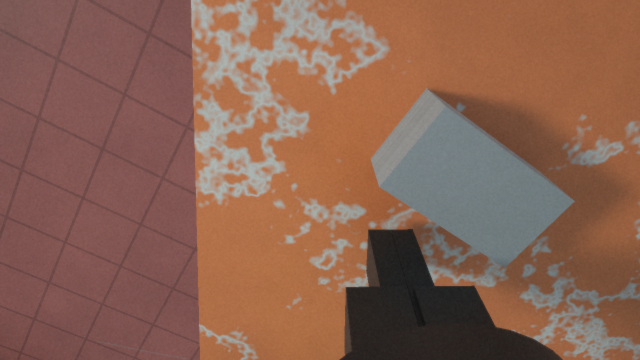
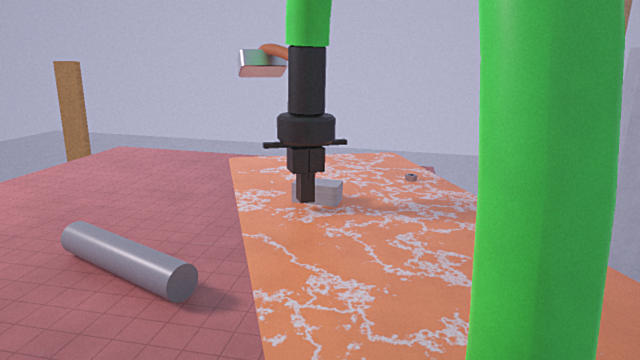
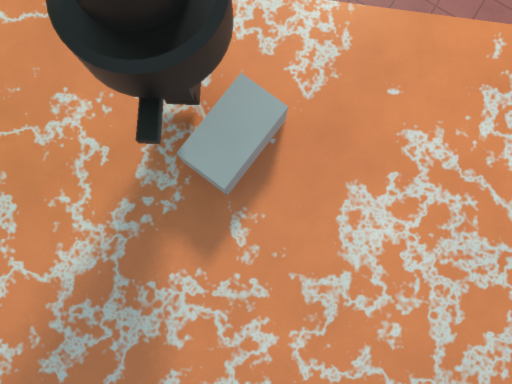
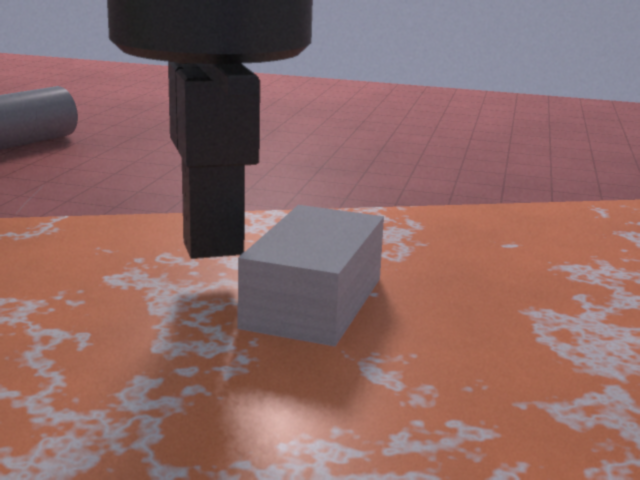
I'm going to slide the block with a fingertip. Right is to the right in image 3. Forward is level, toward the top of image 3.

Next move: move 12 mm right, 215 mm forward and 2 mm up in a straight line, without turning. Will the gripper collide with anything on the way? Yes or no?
No
